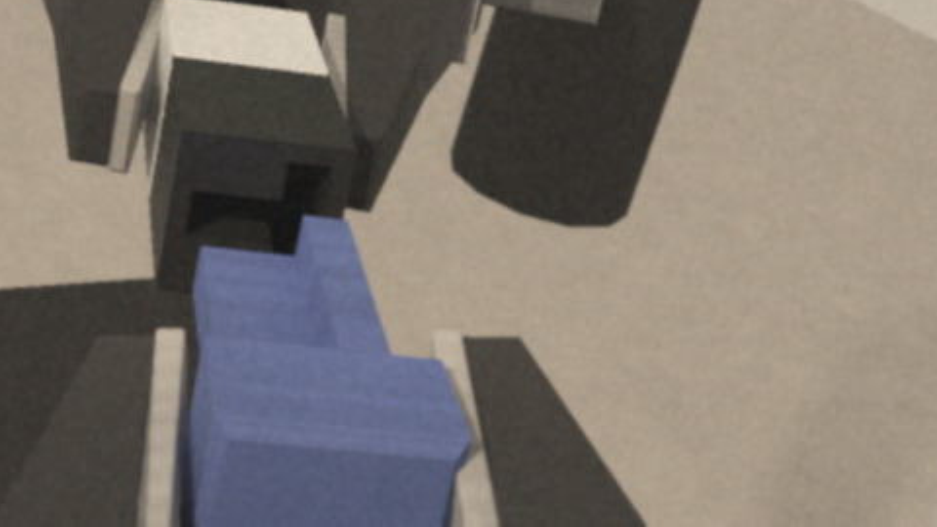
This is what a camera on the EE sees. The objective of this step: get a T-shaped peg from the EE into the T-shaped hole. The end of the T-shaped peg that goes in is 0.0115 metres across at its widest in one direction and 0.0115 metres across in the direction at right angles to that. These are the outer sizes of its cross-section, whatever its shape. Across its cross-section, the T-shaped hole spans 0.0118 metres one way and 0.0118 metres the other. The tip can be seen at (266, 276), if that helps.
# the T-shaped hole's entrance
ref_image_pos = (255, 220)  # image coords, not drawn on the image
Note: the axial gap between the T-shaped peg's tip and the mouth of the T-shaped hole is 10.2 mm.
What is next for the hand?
It's lined up and straight, so push it straight in.
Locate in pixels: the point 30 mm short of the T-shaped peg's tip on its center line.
(311, 494)
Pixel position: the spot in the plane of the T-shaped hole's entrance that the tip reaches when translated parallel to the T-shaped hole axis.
(255, 221)
